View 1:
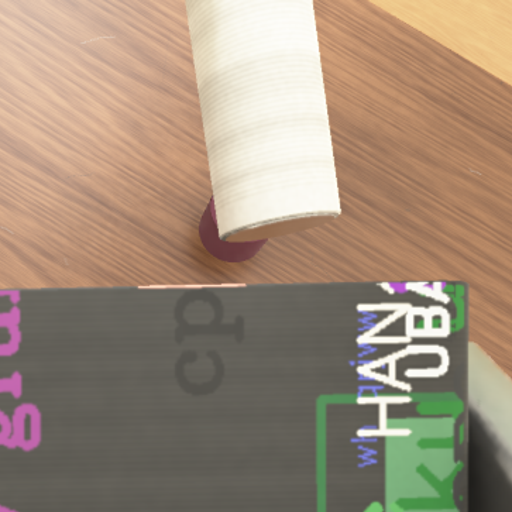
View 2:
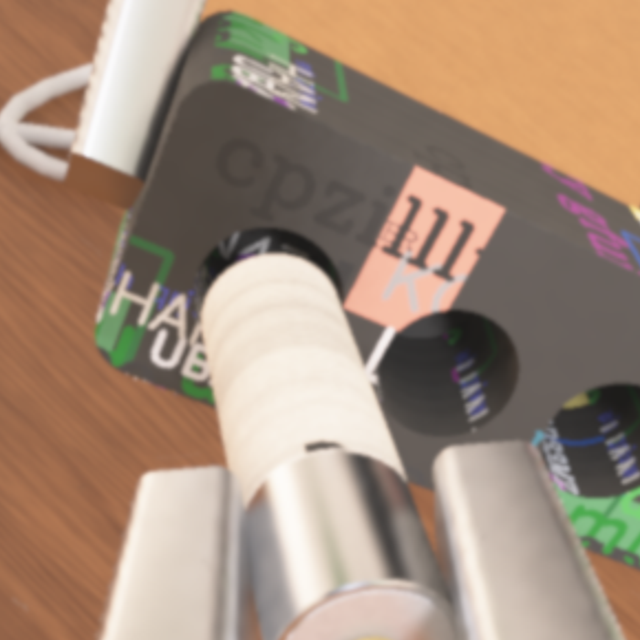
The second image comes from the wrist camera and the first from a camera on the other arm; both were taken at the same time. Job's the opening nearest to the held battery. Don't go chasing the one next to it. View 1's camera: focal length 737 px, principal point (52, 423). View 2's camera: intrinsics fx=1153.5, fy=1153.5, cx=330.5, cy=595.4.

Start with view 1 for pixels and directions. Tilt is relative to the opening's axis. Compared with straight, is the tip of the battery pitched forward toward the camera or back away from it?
The tip is pitched back away from the camera.
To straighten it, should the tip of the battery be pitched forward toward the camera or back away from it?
The tip should be pitched forward toward the camera.
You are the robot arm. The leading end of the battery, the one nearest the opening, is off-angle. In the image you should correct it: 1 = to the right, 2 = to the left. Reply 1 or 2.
2
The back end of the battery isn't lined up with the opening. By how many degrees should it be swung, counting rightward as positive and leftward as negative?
+7°
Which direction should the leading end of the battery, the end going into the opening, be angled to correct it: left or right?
left
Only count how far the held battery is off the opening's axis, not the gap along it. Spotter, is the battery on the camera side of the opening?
Yes
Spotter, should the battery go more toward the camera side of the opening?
No
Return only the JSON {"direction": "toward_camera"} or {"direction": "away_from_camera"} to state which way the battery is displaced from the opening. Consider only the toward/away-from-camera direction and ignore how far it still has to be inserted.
{"direction": "toward_camera"}
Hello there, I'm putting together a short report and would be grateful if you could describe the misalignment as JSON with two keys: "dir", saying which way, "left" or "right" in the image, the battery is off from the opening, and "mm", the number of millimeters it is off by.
{"dir": "right", "mm": 1}
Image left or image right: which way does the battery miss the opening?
Image right
